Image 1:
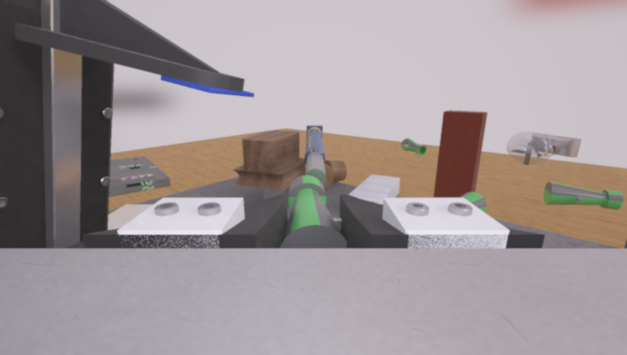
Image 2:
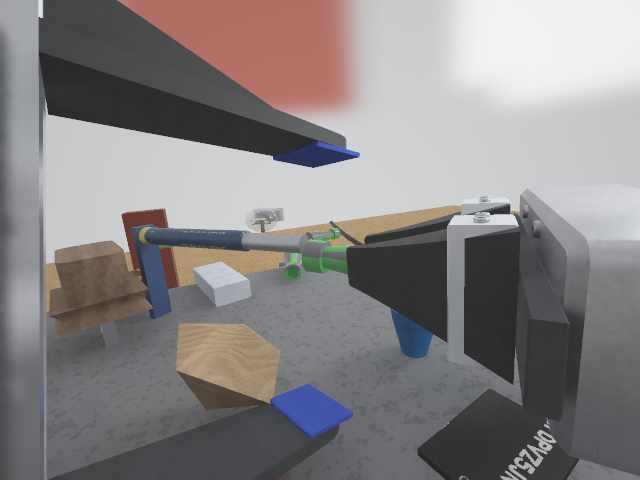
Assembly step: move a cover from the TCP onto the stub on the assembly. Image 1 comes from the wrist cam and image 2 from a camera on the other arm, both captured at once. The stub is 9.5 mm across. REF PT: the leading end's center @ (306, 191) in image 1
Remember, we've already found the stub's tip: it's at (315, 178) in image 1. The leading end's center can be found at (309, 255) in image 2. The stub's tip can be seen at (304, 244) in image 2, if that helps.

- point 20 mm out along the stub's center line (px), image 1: (315, 194)
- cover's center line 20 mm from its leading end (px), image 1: (308, 212)
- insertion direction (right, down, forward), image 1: [0.00, -0.28, 0.96]
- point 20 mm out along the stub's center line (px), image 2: (340, 246)
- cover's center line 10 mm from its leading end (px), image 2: (327, 257)
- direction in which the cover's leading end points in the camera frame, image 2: [-0.91, -0.08, 0.42]
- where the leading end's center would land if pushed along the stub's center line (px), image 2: (300, 254)
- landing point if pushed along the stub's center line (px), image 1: (306, 188)

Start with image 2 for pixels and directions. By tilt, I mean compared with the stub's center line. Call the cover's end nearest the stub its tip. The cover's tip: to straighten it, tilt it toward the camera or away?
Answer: Away, by 5°.

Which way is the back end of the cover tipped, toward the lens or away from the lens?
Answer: Away from the lens

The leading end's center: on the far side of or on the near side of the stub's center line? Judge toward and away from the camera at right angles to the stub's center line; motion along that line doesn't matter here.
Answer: near side

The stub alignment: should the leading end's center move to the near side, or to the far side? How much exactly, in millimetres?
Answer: far side, 2.4 mm

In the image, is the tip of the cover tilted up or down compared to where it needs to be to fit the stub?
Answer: up

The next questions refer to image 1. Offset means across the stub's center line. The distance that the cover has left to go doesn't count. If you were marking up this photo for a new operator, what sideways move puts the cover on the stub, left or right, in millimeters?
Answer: Right, 3.8 mm

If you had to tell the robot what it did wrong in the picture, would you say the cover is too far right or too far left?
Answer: I'd say it's too far left.

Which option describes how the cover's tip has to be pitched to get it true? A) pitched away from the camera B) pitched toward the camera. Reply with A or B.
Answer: A
